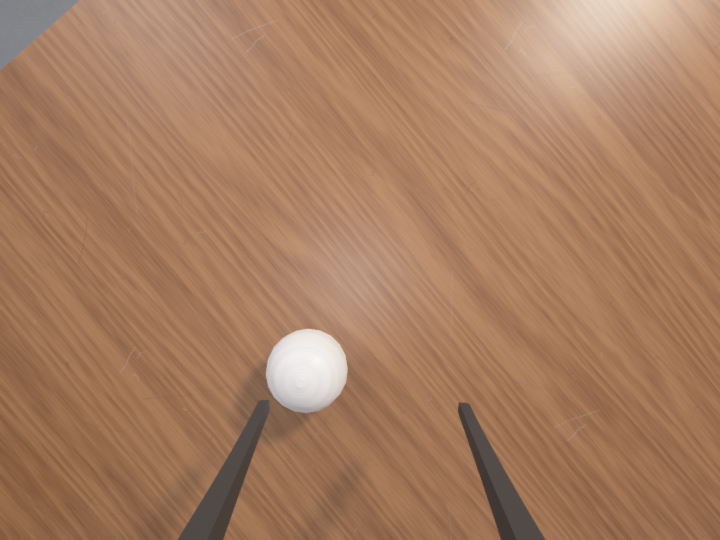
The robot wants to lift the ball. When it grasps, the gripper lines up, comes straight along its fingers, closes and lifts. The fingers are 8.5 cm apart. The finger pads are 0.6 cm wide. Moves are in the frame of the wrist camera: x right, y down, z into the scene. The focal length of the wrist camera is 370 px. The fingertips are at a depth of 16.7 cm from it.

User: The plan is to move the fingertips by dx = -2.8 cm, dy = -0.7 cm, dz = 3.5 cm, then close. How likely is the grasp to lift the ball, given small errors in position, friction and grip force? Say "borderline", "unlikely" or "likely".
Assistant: likely

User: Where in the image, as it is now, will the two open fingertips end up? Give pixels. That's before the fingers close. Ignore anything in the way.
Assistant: (233, 368) and (389, 370)

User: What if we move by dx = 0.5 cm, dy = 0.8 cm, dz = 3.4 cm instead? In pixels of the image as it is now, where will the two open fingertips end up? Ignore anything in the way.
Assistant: (294, 396) and (450, 399)

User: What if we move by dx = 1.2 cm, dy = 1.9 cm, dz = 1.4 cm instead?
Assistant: (300, 433) and (474, 436)
